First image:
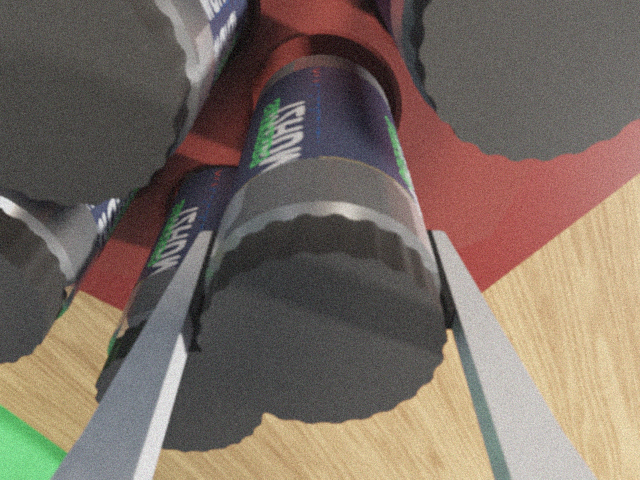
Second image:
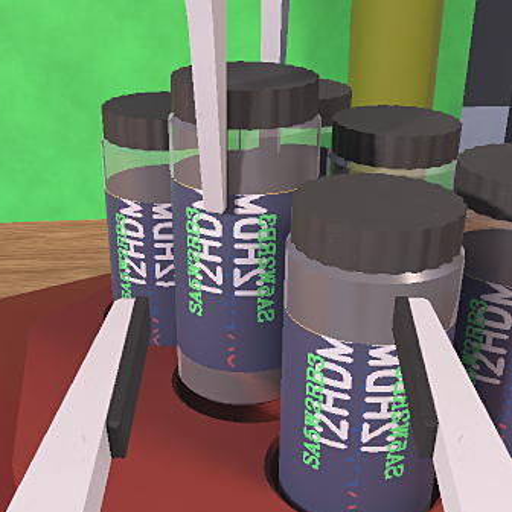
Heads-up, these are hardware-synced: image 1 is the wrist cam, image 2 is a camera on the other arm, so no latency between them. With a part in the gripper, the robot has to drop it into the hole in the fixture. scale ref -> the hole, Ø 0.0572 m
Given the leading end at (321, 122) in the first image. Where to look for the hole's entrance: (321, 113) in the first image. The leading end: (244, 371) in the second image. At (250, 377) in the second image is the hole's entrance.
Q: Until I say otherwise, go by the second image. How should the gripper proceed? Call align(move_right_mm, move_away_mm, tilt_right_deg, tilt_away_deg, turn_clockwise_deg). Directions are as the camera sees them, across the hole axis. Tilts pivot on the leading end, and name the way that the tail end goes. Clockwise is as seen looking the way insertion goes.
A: align(2.3, -0.7, 0, 0, 0)
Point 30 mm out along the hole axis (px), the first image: (321, 147)
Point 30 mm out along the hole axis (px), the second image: (250, 309)
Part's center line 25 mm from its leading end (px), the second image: (244, 315)
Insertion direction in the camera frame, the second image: [-0.02, 0.89, 0.46]
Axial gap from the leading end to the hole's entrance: 2.4 mm
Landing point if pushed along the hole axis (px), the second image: (244, 376)
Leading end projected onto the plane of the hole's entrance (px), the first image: (321, 119)
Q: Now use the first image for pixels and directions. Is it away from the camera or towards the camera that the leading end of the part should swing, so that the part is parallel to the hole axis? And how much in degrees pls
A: 0°
